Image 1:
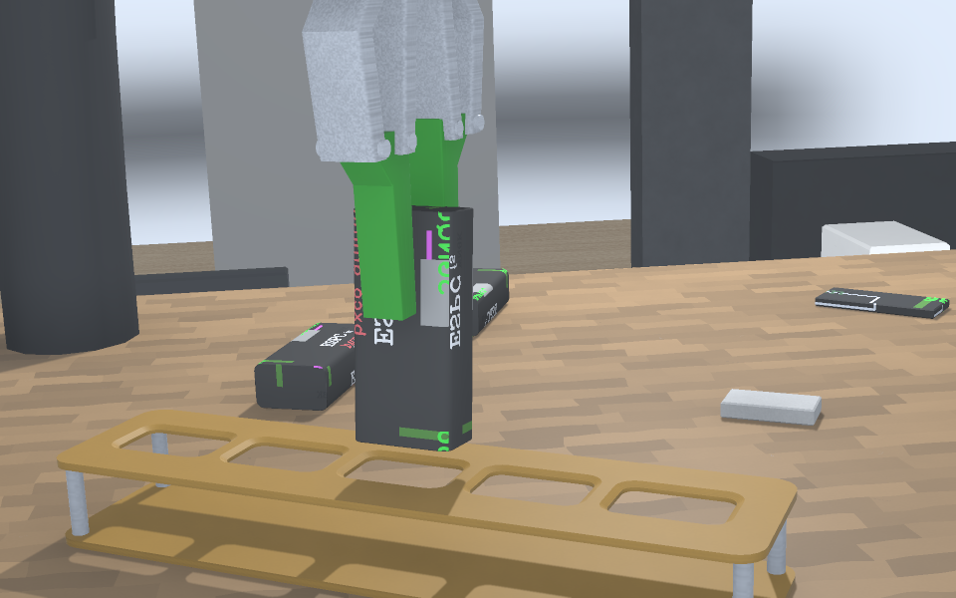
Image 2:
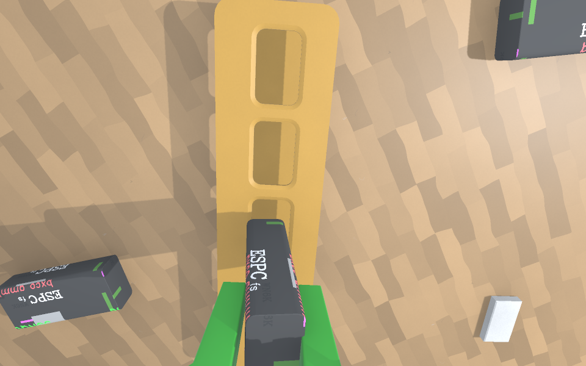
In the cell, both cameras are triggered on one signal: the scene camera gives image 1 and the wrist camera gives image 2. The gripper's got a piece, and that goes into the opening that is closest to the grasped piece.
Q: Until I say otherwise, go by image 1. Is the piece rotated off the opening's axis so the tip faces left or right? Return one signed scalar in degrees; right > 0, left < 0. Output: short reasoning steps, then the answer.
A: Tip at [413, 439]
50 mm back along its center line: [413, 264]
If it were straight, that would be at [405, 267]
The difference has a component of 8.1 px right
At about 3.62 px/mm, that's 8.1 / 3.62 = 2.2 mm
Its tail end leans asin(2.2 / 50) = 3° that way, so its tip points left
So: -3

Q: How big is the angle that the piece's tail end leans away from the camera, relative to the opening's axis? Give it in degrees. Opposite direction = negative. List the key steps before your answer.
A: Tip at [413, 439]
50 mm back along its center line: [413, 264]
If it were straight, that would be at [405, 267]
The difference has a component of 3.3 px away from the camera
At about 0.74 px/mm, that's 3.3 / 0.74 = 4.5 mm
Its tail end leans asin(4.5 / 50) = 5° that way, so its tip points towards the camera
So: 5

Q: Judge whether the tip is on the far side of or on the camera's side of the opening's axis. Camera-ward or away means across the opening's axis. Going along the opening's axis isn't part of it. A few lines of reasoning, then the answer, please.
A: Image 1: tip at [413, 439], opening at [403, 468]
Image 2: tip at [264, 246], opening at [270, 228]
Let g be the gap along the axis, d the offset away from image 1's camera, and s the offset to the right in image 1
s ≈ 3.3 mm
In image 1 it looks 7.9 mm out along the axis: 0.94 g + 0.35 d = 7.9
In image 2 it looks -2.0 mm across the axis (right is positive): 0.88 d + 0.48 s = -2.0
Solving: g = 9.9 mm, d = -4.1 mm
So: camera's side

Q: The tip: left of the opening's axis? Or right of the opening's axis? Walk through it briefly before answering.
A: Tip at [413, 439], opening at [403, 468]
Gap along the axis ≈ 10.0 mm
Pushed straight in, it lands at [415, 472]
Its miss has a component of 11.7 px right
Scale that way ≈ 3.49 px/mm
Offset = 11.7 / 3.49 = 3.4 mm
So: right
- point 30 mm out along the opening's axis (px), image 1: [398, 368]
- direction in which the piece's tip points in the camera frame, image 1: [-0.01, 0.99, 0.14]
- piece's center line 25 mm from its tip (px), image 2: [267, 276]
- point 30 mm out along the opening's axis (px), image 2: [267, 260]
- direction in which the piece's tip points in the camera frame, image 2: [-0.12, -0.33, 0.93]
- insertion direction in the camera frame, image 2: [-0.03, -0.33, 0.94]
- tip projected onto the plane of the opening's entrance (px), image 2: [265, 236]

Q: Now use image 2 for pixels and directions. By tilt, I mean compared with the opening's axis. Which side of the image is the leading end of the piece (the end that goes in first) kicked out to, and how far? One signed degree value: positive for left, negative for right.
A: 6°
